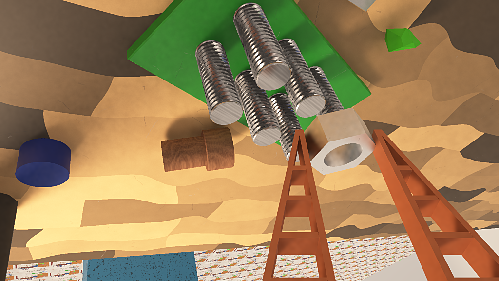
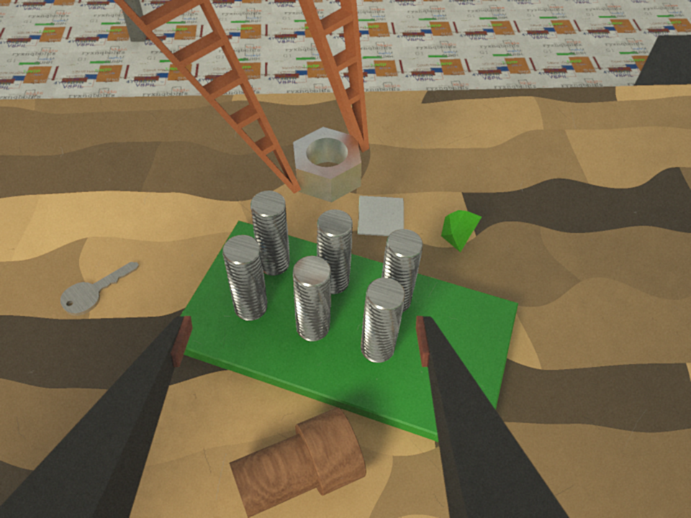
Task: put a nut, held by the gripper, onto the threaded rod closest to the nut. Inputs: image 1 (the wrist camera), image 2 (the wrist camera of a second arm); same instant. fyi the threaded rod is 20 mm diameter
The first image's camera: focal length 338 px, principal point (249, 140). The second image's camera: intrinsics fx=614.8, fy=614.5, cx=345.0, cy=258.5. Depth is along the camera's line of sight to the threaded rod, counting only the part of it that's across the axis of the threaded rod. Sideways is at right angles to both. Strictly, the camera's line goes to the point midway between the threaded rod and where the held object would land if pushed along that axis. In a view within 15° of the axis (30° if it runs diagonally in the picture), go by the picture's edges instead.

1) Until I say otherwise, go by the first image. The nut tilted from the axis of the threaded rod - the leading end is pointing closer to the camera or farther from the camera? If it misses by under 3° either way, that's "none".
none
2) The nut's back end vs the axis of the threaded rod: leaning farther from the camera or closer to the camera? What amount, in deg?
Closer, 1°
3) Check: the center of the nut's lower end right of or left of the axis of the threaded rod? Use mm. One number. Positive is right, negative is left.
4.9
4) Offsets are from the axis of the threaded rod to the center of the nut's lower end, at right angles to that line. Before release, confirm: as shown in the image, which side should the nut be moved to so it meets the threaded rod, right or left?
Left
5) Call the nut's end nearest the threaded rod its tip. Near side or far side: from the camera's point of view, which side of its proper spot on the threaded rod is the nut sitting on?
Near side
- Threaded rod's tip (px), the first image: (311, 107)
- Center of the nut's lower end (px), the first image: (331, 130)
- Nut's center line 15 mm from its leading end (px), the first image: (341, 152)
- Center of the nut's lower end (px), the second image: (327, 176)
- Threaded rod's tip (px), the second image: (335, 222)
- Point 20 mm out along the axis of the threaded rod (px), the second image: (335, 196)
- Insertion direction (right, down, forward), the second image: [-0.03, 0.60, 0.80]
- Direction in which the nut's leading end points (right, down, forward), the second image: [0.00, 0.59, 0.81]
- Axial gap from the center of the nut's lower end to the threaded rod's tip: 25.9 mm
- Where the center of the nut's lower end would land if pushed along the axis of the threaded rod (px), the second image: (327, 209)
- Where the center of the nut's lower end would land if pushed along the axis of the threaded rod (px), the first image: (314, 96)
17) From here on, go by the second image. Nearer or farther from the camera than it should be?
farther
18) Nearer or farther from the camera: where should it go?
nearer
